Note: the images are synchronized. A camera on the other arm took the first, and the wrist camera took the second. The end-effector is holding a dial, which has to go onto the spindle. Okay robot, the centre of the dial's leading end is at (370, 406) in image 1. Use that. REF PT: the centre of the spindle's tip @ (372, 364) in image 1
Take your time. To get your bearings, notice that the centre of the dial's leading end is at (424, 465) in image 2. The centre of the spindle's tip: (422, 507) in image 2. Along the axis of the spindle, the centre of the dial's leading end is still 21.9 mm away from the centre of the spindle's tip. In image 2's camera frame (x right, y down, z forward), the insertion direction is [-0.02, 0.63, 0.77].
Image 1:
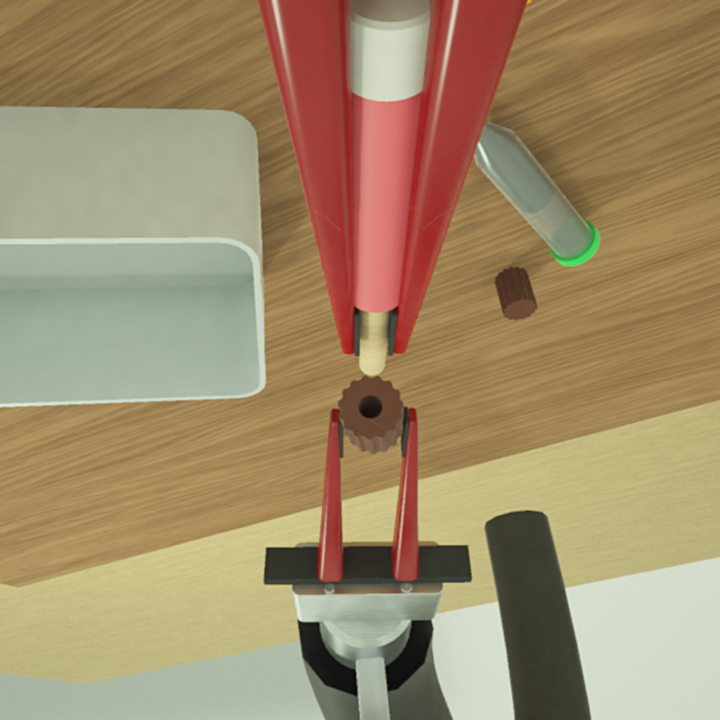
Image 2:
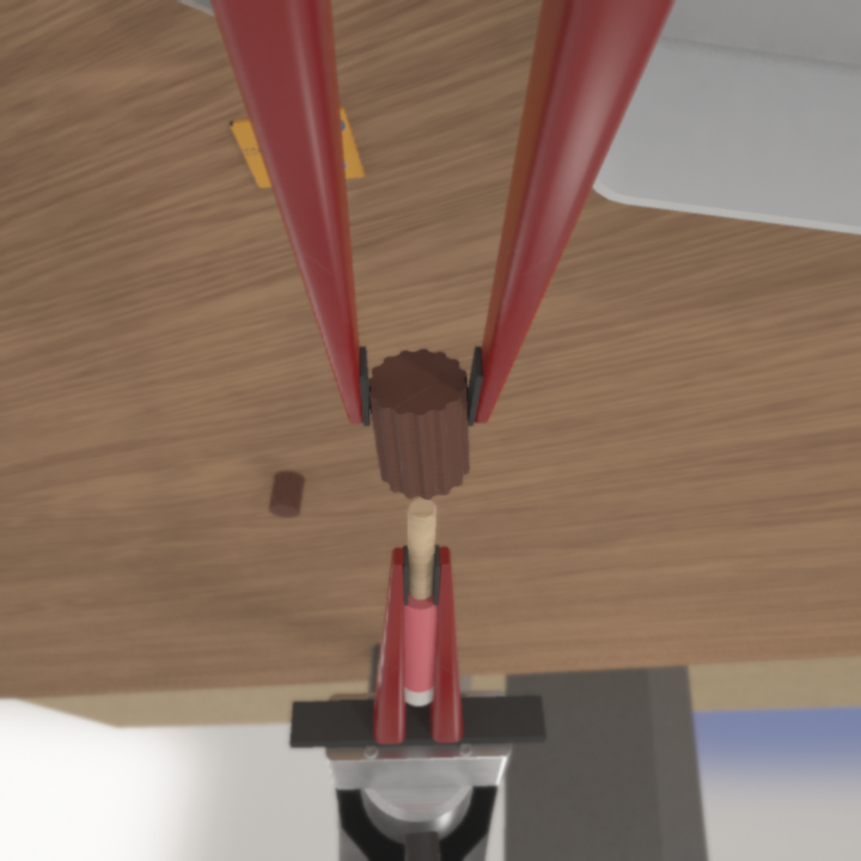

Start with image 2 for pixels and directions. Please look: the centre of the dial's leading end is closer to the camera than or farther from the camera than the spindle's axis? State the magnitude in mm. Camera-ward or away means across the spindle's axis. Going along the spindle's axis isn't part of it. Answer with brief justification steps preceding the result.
Image 2: leading end at (424, 465), spindle at (422, 507)
Image 1: leading end at (370, 406), spindle at (372, 364)
Let g be the gap along the axis, d the offset away from image 2's camera, and s the offset to the right in image 2
s ≈ 0.3 mm
In image 2 it looks 9.0 mm out along the axis: 0.56 g + 0.83 d = 9.0
In image 1 it looks 12.4 mm out along the axis: 0.41 g - 0.91 d + 0.09 s = 12.4
Solving: g = 21.7 mm, d = -3.8 mm
Answer: Closer, 3.8 mm
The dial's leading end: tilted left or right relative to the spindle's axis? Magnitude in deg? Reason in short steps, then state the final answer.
Leading end at (424, 465)
20 mm back along its center line: (418, 394)
If it were straight, that would be at (425, 402)
The difference has a component of 7.7 px left
At about 5.18 px/mm, that's 7.7 / 5.18 = 1.5 mm
Its rear end leans asin(1.5 / 20) = 4° that way, so its leading end points right
Answer: Right, 4°
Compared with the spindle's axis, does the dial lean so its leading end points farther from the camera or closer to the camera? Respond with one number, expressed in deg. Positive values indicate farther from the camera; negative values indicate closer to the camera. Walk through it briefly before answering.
If it were straight, the dial would be seen about 37° from end-on
It's seen about 43° from end-on
Its rear end leans 43 - 37 = 6° farther from the camera, so its leading end points closer to the camera
Answer: -6
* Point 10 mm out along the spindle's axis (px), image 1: (371, 379)
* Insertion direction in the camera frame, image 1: [0.00, -0.41, -0.91]
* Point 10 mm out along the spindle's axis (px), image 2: (422, 483)
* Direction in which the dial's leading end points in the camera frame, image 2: [0.05, 0.71, 0.70]
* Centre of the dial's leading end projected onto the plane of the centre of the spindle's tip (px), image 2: (423, 521)
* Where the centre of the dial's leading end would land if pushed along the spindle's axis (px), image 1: (371, 377)
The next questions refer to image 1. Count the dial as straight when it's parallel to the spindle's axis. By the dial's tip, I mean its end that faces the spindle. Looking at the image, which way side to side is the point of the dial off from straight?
Left
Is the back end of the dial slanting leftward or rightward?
It slants rightward.
